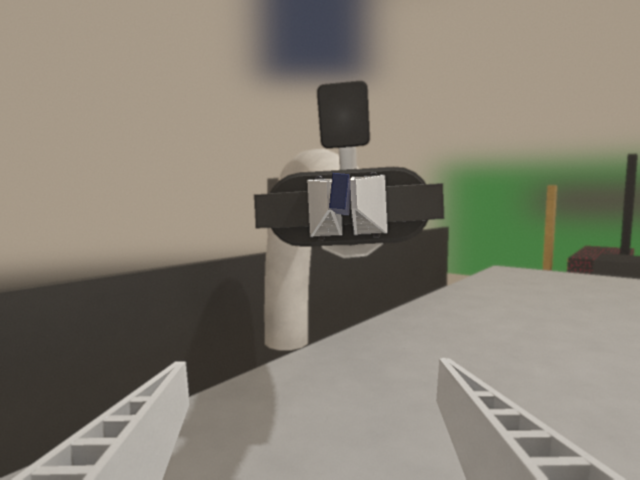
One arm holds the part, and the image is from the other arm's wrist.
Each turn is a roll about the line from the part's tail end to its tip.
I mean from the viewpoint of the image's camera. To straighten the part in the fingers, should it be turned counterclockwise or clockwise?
Counterclockwise

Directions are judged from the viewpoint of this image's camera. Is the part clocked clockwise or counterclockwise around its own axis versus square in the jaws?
Clockwise
